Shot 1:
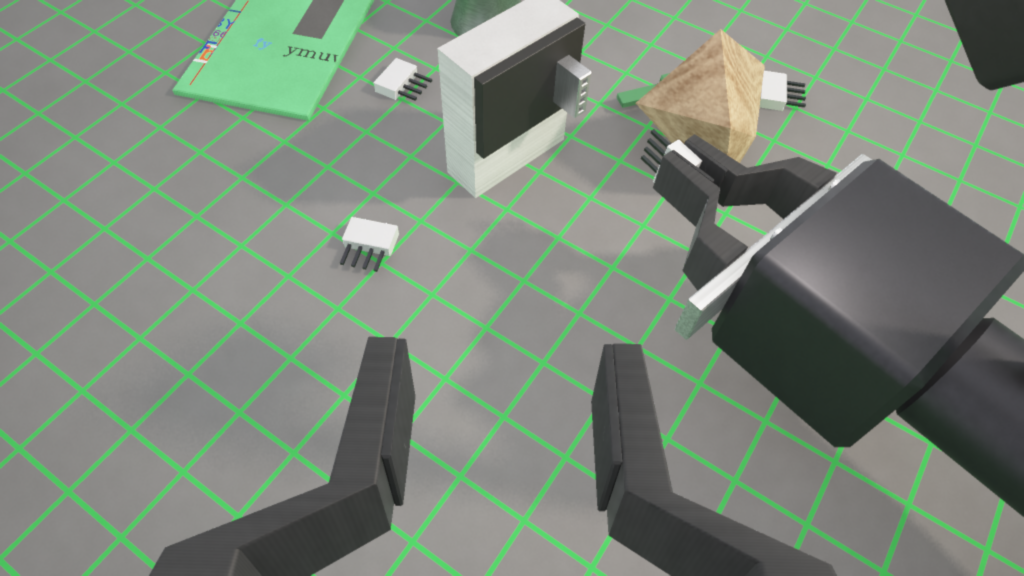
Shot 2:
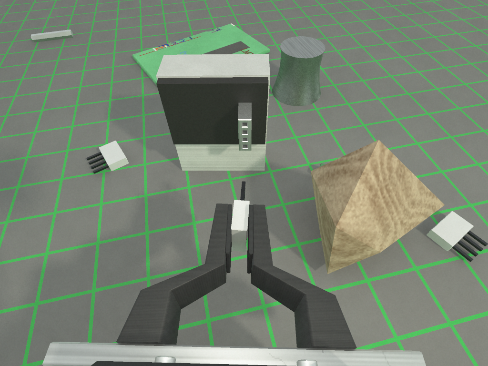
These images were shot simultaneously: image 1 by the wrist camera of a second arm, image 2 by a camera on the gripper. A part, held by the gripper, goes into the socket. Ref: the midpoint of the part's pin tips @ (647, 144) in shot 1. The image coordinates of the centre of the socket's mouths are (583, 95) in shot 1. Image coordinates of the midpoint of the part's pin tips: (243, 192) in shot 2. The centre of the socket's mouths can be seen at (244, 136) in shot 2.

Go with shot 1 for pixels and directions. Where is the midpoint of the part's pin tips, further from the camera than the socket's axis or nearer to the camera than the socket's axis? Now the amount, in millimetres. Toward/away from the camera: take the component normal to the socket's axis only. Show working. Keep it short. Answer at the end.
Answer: Shot 1: leading end at (647, 144), socket at (583, 95)
Shot 2: leading end at (243, 192), socket at (244, 136)
Let g be the gap along the axis, d the offset away from shot 1's camera, and s the offset downward in shot 1
s ≈ -0.1 mm
In shot 1 it looks 32.0 mm out along the axis: 0.88 g + 0.47 d = 32.0
In shot 2 it looks -0.2 mm across the axis (right is positive): 0.67 d - 0.75 s = -0.2
Solving: g = 36.6 mm, d = -0.4 mm
Answer: nearer, 0.4 mm
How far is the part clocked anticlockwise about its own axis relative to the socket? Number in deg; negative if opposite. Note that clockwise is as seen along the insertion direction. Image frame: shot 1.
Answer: -2
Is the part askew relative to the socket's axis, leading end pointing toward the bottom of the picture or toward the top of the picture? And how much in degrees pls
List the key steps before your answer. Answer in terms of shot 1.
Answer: Leading end at (647, 144)
10 mm back along its center line: (664, 160)
If it were straight, that would be at (665, 158)
The difference has a component of 2.3 px toward the bottom of the picture
At about 2.61 px/mm, that's 2.3 / 2.61 = 0.9 mm
Its tail end leans asin(0.9 / 10) = 5° that way, so its leading end points toward the top of the picture
Answer: up, 5 deg
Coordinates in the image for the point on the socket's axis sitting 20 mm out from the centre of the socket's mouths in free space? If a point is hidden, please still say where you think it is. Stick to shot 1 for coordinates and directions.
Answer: (617, 122)
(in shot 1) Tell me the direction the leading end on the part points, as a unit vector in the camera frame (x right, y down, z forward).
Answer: [-0.62, -0.70, 0.35]
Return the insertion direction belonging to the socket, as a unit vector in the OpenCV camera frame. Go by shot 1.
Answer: [-0.66, -0.64, 0.39]
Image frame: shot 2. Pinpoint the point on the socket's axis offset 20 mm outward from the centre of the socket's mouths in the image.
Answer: (244, 164)
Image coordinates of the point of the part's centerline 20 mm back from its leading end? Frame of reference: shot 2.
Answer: (239, 233)
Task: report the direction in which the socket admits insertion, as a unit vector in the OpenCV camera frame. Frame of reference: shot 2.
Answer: [0.02, -0.78, 0.62]
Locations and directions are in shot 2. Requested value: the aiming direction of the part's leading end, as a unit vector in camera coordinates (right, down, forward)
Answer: [0.08, -0.82, 0.57]
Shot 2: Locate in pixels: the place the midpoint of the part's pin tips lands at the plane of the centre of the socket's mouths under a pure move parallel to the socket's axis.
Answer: (244, 135)
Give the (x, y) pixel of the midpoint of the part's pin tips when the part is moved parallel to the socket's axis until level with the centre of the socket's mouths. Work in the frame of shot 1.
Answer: (583, 95)
